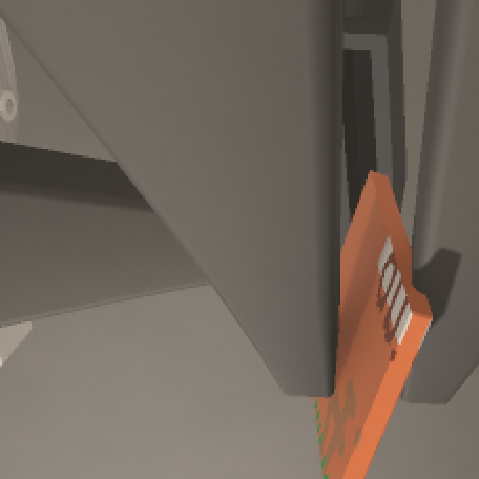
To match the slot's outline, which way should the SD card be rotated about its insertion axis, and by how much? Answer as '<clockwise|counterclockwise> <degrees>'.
counterclockwise 22
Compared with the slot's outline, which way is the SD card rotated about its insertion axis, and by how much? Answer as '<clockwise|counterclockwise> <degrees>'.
clockwise 22
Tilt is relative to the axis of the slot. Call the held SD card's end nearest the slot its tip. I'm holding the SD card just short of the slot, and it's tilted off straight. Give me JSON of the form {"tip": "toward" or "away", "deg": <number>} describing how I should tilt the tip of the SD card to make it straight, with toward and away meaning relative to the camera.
{"tip": "toward", "deg": 7}
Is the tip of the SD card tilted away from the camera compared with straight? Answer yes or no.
yes
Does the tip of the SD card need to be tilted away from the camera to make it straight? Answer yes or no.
no
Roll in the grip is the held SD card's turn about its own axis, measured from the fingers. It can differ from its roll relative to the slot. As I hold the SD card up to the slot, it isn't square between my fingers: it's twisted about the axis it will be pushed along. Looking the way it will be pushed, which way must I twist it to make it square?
Counterclockwise
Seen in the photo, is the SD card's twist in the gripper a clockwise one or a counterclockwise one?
It's a clockwise twist.
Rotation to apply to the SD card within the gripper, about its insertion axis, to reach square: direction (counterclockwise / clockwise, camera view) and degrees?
counterclockwise, 16°
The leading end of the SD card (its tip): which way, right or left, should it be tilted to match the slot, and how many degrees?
Right, 11°
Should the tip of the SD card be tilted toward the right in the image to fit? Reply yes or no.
yes
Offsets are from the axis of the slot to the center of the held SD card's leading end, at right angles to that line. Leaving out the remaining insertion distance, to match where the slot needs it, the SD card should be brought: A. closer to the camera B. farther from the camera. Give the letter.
A
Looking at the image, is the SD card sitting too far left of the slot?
No
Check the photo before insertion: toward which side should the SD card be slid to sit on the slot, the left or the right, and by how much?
The left, 1.4 mm
